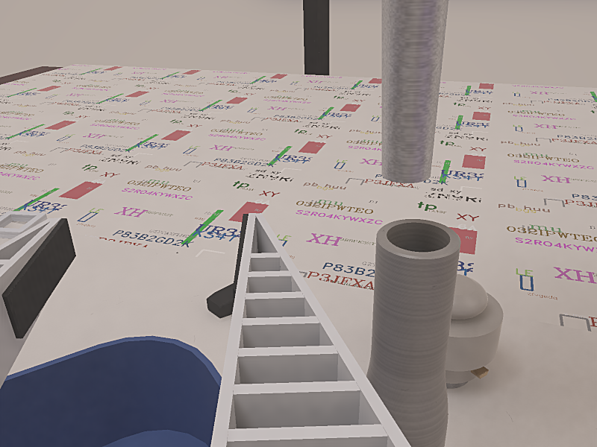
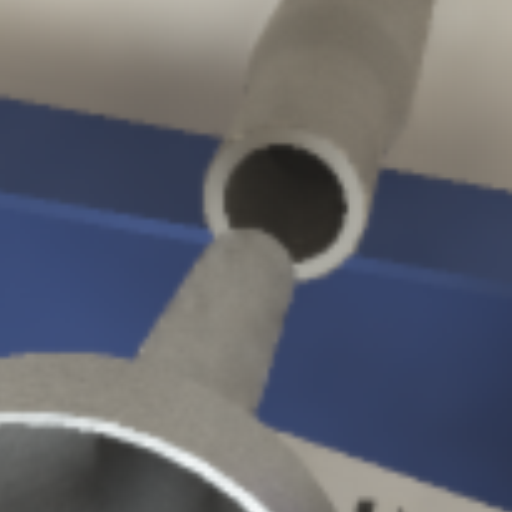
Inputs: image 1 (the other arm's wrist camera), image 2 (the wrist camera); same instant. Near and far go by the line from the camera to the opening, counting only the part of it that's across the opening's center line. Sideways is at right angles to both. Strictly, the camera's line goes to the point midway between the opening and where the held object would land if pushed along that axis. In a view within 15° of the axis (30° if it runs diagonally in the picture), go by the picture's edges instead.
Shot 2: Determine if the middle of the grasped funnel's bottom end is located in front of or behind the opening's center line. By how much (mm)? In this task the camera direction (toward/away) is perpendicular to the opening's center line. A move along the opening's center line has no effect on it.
3.7 mm behind
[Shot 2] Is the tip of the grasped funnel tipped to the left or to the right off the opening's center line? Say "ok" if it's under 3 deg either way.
ok
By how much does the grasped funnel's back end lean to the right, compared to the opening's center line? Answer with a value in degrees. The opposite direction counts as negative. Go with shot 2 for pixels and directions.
-1
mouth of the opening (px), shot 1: (418, 236)
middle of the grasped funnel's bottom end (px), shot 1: (405, 174)
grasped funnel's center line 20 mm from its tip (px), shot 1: (410, 80)
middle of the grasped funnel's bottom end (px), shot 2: (247, 274)
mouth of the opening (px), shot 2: (285, 204)
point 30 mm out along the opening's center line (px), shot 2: (250, 295)
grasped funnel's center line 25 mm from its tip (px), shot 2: (206, 362)
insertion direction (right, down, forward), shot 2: [-0.02, -0.47, 0.88]
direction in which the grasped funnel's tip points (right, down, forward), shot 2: [0.00, -0.47, 0.88]
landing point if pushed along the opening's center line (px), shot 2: (265, 229)
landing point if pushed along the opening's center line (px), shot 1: (401, 237)
